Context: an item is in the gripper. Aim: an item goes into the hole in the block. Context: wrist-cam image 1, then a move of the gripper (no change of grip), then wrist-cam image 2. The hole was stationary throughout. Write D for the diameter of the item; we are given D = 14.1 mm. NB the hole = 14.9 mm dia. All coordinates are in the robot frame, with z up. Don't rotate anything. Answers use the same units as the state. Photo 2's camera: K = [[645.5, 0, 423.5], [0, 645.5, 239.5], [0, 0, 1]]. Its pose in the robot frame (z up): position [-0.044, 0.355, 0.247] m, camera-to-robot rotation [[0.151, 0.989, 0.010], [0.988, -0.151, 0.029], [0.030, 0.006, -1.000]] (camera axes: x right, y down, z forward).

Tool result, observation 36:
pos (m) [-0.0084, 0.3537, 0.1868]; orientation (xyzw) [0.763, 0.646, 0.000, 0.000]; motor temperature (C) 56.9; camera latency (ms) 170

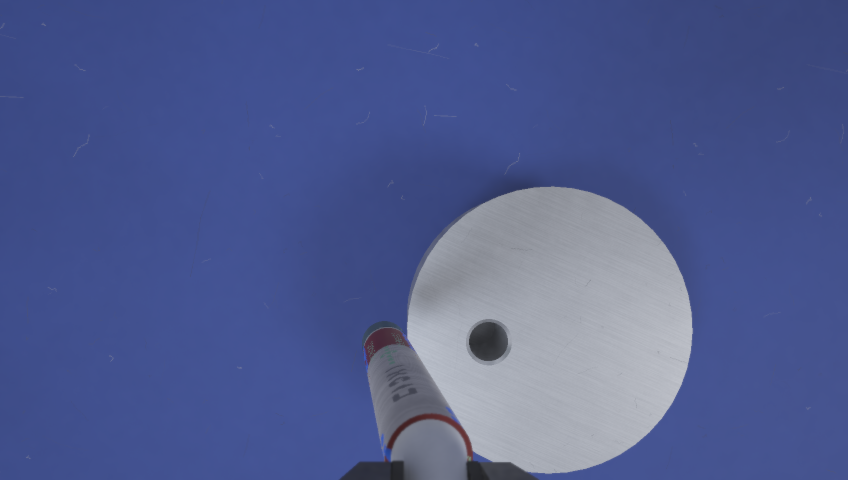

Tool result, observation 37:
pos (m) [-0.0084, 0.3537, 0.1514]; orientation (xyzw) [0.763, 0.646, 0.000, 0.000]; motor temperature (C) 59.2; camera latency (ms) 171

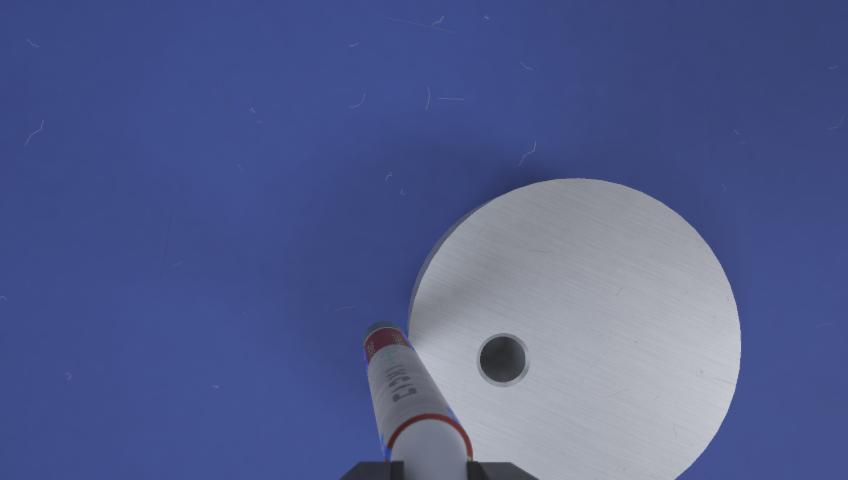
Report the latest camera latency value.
171 ms

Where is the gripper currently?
[-0.0084, 0.3537, 0.1514]

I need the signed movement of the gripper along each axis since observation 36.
[0.0000, 0.0000, -0.0354]
